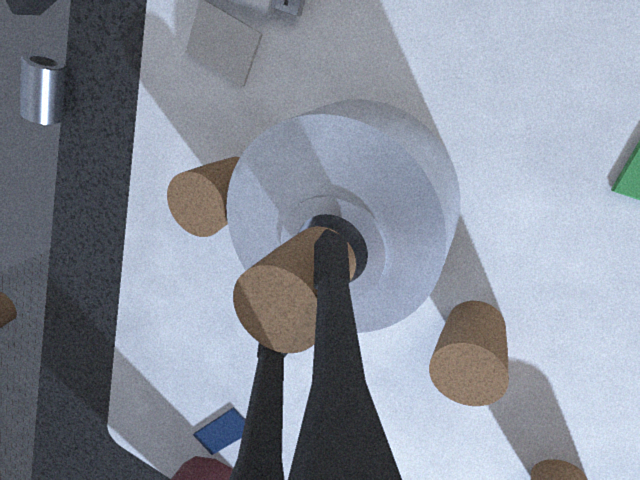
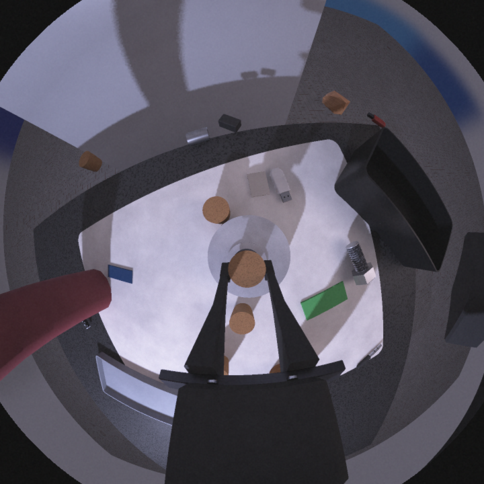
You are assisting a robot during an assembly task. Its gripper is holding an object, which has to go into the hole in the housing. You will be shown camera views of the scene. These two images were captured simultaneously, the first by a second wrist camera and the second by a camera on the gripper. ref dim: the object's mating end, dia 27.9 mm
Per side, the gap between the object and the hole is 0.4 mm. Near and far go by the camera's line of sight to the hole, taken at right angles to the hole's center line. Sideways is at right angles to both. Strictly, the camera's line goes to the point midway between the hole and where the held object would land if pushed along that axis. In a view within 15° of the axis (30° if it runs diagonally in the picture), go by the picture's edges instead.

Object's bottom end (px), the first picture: [322, 258]
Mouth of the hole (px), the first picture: [330, 250]
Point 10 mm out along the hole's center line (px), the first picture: [320, 261]
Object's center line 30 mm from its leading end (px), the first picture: [285, 300]
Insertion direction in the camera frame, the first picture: [0.38, -0.38, 0.84]
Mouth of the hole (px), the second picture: [246, 262]
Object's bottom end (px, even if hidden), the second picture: [246, 263]
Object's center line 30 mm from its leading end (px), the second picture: [246, 268]
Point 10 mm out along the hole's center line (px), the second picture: [246, 263]
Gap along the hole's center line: 7.9 mm
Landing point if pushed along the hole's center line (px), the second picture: [246, 262]
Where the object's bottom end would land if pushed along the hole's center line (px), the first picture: [330, 250]
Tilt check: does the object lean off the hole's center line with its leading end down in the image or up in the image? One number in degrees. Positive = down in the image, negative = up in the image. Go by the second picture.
0
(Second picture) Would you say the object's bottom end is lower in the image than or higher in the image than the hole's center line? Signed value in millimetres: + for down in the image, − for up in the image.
-0.2
